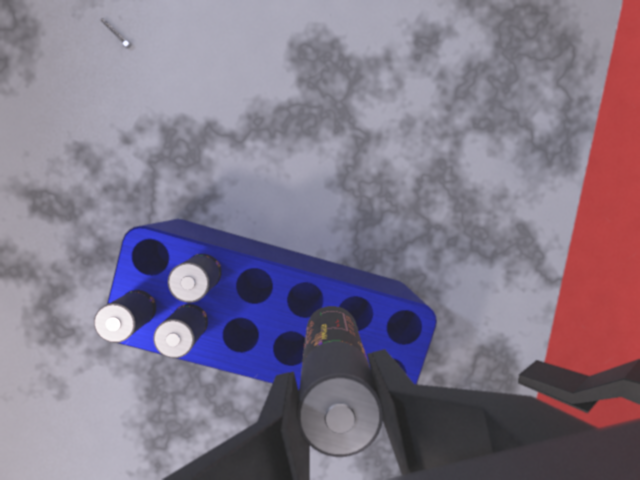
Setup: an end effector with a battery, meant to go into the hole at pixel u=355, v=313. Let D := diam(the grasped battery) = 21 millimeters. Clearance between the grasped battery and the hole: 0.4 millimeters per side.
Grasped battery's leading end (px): (331, 330)
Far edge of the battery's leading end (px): (338, 354)
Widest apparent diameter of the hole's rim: 36 px
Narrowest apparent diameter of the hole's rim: 35 px
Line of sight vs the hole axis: 18°
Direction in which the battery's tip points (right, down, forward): [0.00, -0.07, 1.00]
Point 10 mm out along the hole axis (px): (357, 319)
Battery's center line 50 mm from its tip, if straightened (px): (342, 388)
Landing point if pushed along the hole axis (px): (323, 289)
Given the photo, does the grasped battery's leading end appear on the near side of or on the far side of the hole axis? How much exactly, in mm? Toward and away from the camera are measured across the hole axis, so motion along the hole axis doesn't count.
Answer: Near side, 20.0 mm
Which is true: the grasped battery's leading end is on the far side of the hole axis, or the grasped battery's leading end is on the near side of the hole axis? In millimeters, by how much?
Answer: Near side, 20.0 mm
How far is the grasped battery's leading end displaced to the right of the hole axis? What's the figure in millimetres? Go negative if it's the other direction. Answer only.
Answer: -13.5
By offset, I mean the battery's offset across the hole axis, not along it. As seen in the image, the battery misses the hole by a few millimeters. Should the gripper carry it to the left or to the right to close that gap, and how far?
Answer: To the right, 13.5 mm
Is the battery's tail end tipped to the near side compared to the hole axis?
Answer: Yes
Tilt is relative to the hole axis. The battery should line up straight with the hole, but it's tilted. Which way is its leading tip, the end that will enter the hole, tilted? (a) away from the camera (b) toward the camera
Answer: a
